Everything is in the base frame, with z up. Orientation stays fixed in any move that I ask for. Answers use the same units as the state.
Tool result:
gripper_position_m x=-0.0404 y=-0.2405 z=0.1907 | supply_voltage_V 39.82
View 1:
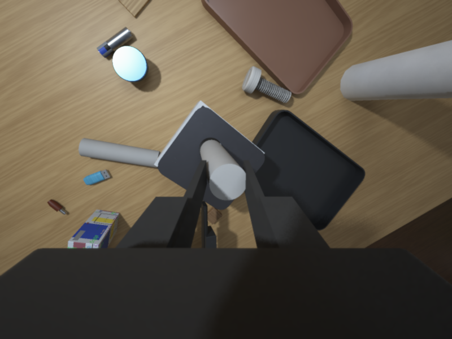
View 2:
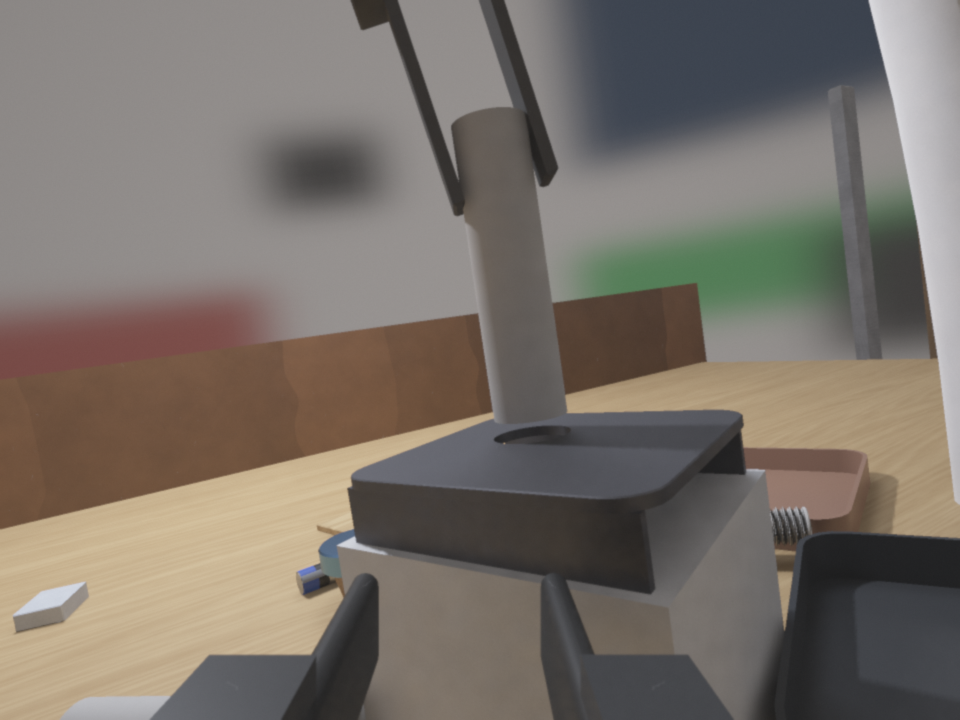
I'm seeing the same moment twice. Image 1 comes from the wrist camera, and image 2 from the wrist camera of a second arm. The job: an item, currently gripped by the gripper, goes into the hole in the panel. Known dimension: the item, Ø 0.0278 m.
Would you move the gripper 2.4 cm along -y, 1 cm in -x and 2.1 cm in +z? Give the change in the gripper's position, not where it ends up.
x=-0.0100 y=-0.0240 z=0.0210
